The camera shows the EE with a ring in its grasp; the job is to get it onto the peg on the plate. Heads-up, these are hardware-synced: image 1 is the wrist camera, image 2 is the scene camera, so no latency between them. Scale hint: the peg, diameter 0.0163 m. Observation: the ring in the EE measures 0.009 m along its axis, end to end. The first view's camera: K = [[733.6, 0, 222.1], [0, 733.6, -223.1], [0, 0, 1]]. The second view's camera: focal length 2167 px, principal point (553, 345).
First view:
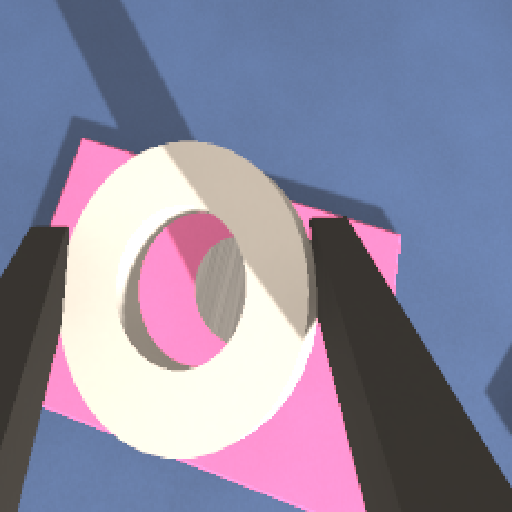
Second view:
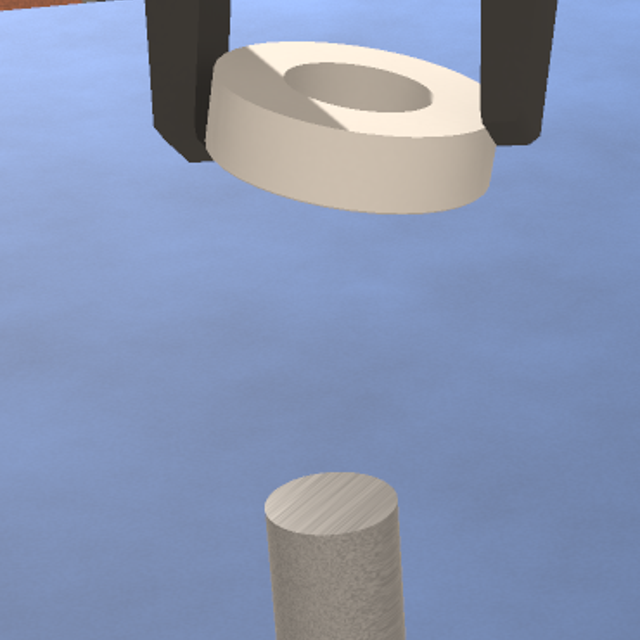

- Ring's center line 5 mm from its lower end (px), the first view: (189, 284)
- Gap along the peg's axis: 43.1 mm
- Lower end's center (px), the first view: (198, 285)
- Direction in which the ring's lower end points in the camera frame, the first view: [0.24, 0.57, 0.78]
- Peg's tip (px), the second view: (331, 502)
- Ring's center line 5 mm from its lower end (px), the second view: (354, 121)
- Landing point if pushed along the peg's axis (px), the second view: (369, 493)
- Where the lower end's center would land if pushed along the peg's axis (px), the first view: (216, 308)
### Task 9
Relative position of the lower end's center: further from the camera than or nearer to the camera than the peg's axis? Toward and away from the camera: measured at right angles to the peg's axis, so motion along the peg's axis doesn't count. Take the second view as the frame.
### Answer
Further
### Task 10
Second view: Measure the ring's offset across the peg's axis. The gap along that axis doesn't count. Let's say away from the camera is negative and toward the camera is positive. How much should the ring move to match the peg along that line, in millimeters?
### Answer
+1.8 mm
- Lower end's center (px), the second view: (348, 162)
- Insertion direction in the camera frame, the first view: [0.05, 0.63, 0.77]
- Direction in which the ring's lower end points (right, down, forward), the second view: [-0.17, 0.91, 0.39]
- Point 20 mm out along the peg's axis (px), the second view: (320, 354)
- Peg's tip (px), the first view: (238, 288)
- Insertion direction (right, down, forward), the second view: [0.02, 0.91, 0.41]
